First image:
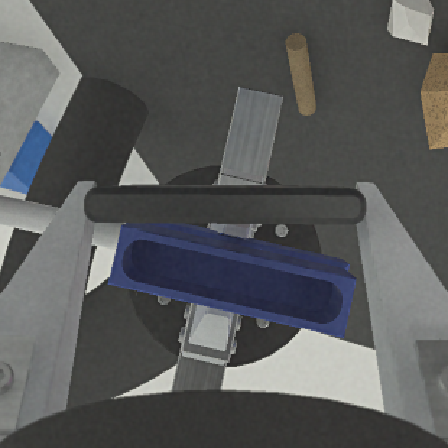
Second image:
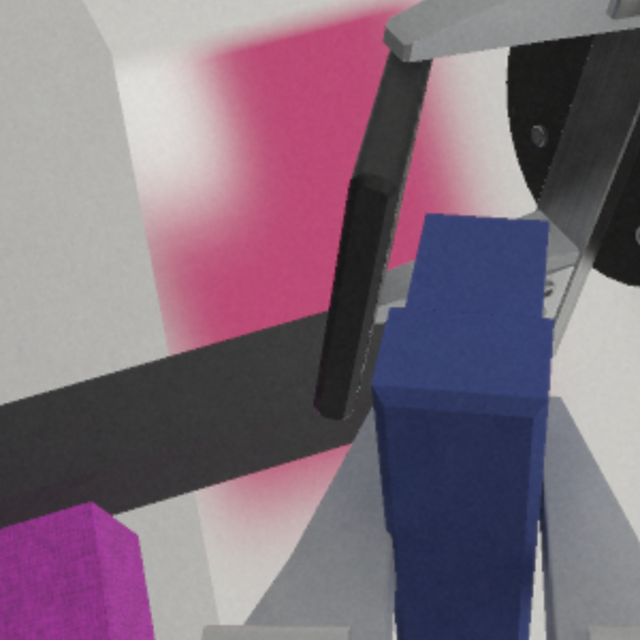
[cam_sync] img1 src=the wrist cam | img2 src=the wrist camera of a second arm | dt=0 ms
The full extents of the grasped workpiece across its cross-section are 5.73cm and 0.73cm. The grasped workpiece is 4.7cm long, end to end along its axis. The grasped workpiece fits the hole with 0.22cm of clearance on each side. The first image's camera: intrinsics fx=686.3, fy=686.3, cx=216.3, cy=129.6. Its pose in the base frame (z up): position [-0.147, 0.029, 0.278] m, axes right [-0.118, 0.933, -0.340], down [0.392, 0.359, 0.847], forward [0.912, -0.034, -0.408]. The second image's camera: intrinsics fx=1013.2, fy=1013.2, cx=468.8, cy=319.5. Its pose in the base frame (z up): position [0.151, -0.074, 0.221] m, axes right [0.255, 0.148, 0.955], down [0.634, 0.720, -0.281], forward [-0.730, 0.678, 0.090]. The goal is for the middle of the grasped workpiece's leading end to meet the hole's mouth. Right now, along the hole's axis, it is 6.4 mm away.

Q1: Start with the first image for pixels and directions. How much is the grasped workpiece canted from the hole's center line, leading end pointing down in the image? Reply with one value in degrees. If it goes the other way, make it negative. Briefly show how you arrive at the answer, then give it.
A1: Leading end at (229, 198)
30 mm back along its center line: (226, 202)
If it were straight, that would be at (230, 203)
The difference has a component of 0.9 px up in the image
At about 4.47 px/mm, that's 0.9 / 4.47 = 0.2 mm
Its rear end leans asin(0.2 / 30) = 0° that way
=> 0

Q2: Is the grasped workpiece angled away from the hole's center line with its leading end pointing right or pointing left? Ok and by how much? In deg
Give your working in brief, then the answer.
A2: Leading end at (229, 198)
30 mm back along its center line: (226, 202)
If it were straight, that would be at (230, 203)
The difference has a component of 4.5 px left
At about 4.45 px/mm, that's 4.5 / 4.45 = 1.0 mm
Its rear end leans asin(1.0 / 30) = 2° that way, so its leading end points right
=> right, 2°

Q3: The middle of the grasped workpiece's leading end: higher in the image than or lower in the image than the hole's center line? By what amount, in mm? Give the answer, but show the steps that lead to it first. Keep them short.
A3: Leading end at (229, 198), hole at (231, 281)
Gap along the axis ≈ 6.4 mm
Pushed straight in, it lands at (229, 197)
Its miss has a component of 83.9 px up in the image
Scale that way ≈ 3.64 px/mm
Offset = 83.9 / 3.64 = 23.0 mm
=> higher, 23.0 mm

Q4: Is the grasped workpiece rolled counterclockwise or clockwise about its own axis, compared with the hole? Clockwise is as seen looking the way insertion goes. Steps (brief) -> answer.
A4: Across its leading end, its midline runs from (129, 197) to (331, 199)
Matched to the hole, that would run from (132, 176) to (328, 220)
So it's rolled about 12° counterclockwise
=> counterclockwise

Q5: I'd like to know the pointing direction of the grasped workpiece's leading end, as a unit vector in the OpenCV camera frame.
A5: [0.05, 0.07, 1.00]

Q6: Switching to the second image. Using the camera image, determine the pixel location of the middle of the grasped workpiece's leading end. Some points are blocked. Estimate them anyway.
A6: (349, 318)

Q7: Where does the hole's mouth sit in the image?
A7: (484, 382)

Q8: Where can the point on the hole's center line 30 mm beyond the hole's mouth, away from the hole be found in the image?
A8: (500, 258)

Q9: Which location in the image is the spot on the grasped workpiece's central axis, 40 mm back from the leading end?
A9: (389, 164)

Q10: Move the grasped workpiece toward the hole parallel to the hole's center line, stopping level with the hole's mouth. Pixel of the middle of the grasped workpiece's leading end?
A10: (341, 346)
